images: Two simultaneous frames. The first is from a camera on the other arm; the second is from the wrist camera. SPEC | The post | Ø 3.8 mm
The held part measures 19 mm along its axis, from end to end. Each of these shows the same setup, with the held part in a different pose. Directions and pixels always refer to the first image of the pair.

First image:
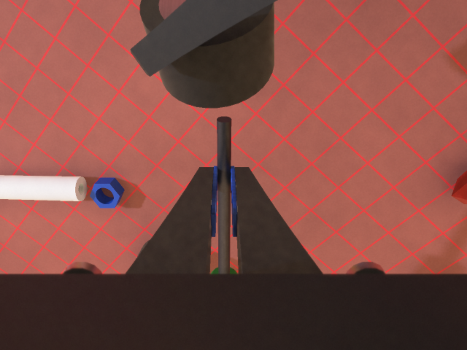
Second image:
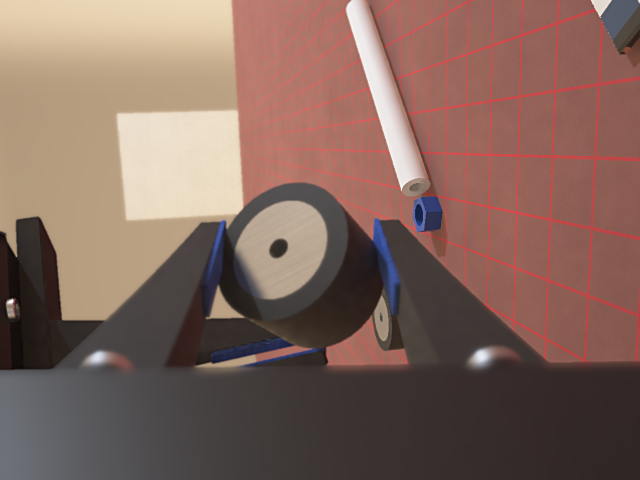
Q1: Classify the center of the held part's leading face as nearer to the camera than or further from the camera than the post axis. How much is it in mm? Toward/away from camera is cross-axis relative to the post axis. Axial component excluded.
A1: 1 mm further
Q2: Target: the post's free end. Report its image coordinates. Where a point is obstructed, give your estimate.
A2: (224, 119)

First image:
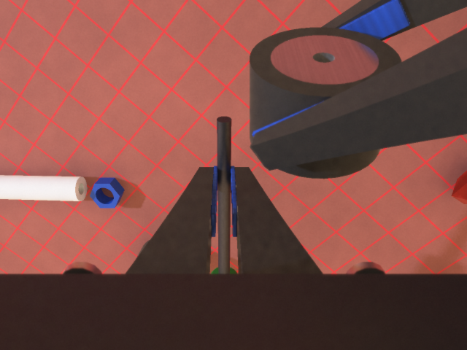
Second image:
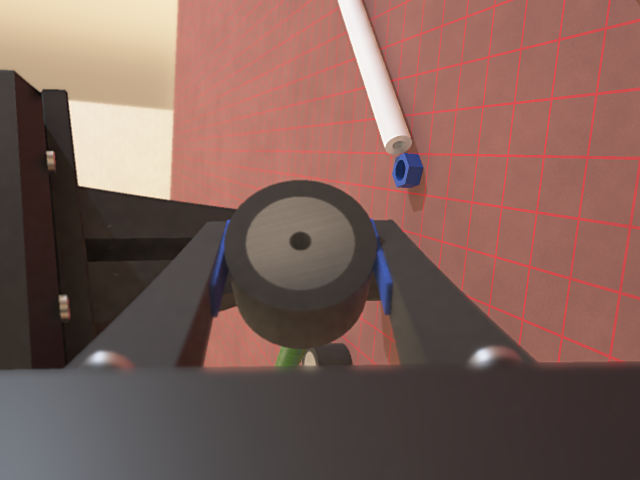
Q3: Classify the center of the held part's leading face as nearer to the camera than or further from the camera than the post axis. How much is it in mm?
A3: 16 mm nearer
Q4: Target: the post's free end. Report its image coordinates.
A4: (224, 119)

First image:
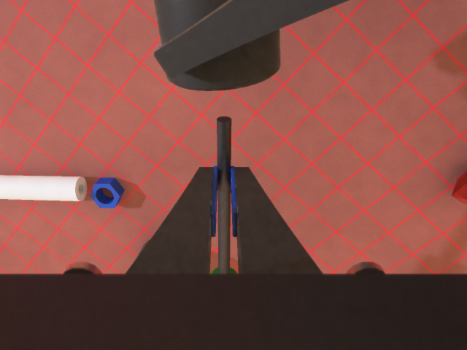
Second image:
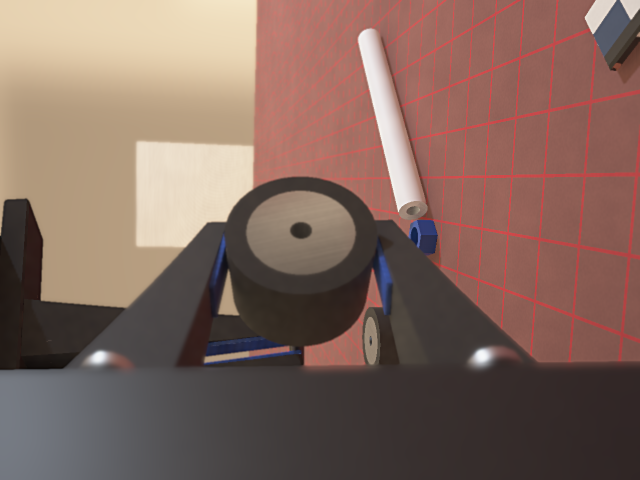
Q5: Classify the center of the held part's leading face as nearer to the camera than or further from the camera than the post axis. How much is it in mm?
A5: 1 mm further
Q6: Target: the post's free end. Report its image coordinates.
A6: (224, 119)

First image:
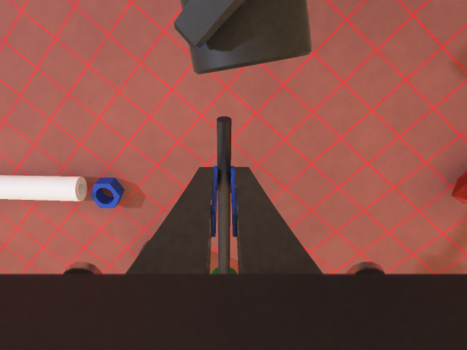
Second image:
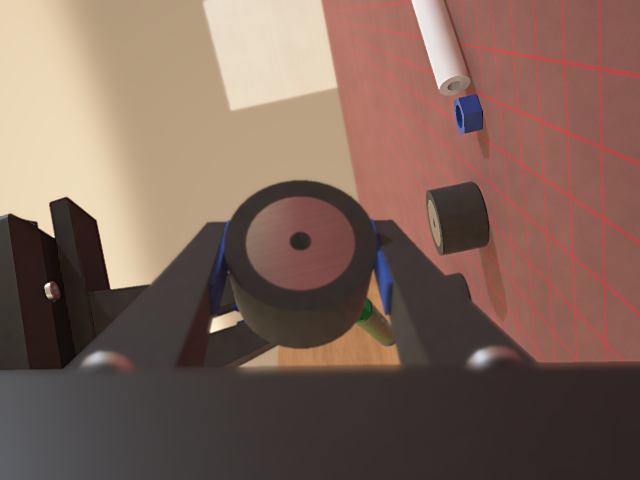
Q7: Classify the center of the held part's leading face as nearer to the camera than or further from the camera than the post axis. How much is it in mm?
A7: 2 mm nearer
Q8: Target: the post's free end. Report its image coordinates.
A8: (224, 119)
